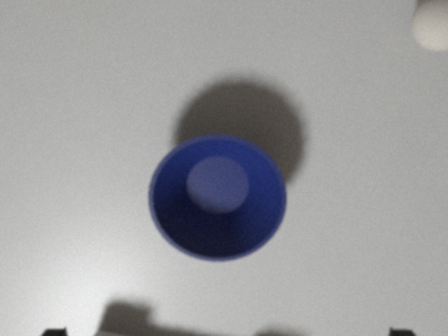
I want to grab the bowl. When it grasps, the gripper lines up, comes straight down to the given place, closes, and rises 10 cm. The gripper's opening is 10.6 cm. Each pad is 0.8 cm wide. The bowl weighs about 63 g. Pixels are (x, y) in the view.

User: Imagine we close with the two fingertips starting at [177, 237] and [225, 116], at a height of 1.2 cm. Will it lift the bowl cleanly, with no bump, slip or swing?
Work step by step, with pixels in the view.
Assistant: Way in: clear.
The fingers overlap it by 2.4 cm from their tips.
Width at the pads: 9.6 cm
Once gripped, the pads press on it about 5° from head-on.
Weight: about 63 g
Center of mass: [217, 191], 1.5 cm horizontally from the middle of where it's gripped
The pads can hold that.
Answer: Yes
